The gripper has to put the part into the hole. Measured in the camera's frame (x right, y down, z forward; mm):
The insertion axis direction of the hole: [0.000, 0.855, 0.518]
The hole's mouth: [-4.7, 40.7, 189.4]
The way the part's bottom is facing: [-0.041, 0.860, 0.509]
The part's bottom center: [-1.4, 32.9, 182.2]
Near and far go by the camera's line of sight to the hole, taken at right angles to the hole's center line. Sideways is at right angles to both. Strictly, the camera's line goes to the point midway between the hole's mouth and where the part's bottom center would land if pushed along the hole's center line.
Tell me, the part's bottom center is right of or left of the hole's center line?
Right
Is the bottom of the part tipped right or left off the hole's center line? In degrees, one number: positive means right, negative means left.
-2
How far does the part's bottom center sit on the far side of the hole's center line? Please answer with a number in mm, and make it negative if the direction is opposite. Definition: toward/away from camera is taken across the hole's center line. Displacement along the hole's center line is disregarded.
-2
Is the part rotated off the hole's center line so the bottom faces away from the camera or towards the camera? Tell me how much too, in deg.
Towards, 1 degree
